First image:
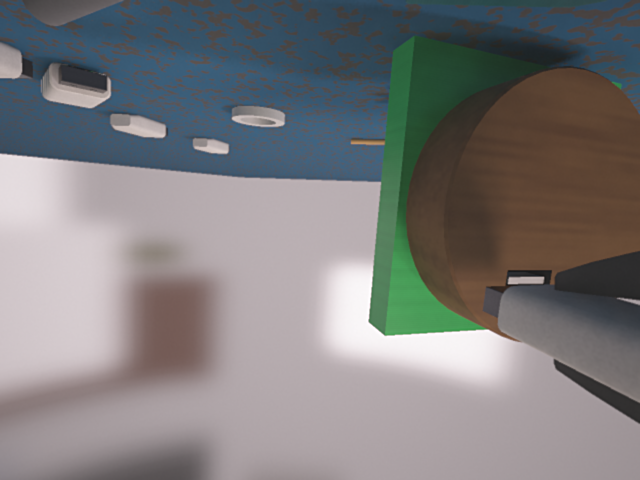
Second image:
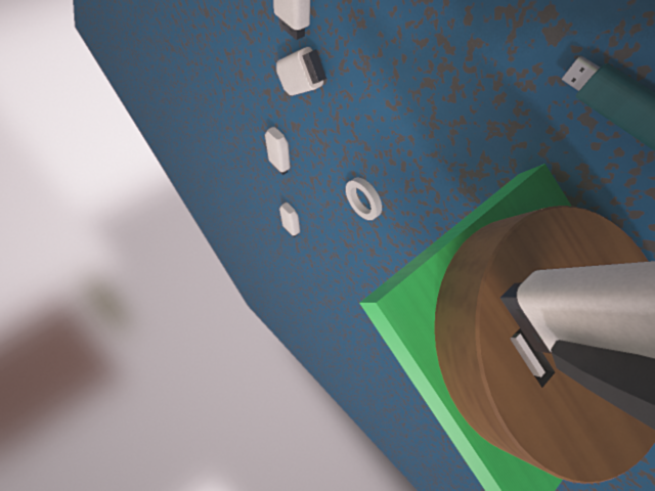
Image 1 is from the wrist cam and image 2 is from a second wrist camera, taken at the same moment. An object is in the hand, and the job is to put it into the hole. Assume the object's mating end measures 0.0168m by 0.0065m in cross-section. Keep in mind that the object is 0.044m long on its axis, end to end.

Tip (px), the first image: [509, 297]
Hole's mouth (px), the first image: [528, 281]
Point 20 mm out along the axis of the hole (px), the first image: [601, 302]
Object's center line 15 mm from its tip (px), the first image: [566, 319]
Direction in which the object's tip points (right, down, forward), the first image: [-0.29, -0.16, 0.94]
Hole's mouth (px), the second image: [533, 355]
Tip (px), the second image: [524, 316]
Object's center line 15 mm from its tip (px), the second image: [582, 320]
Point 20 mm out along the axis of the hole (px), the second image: [608, 368]
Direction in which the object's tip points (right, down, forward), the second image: [-0.29, 0.14, 0.95]
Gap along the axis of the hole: 8.2 mm
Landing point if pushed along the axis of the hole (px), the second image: [499, 315]
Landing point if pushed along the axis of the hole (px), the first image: [485, 288]

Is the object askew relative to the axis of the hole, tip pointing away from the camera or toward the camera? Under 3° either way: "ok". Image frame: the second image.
ok

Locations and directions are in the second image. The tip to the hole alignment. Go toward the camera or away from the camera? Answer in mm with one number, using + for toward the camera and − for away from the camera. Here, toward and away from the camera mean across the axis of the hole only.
-11.9

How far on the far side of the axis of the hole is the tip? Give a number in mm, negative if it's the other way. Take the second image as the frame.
-11.9

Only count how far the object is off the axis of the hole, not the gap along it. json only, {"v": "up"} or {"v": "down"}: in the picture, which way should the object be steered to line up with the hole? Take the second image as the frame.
{"v": "down"}

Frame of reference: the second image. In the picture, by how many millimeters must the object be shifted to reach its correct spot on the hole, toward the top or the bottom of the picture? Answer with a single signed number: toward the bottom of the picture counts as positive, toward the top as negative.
+10.0 mm
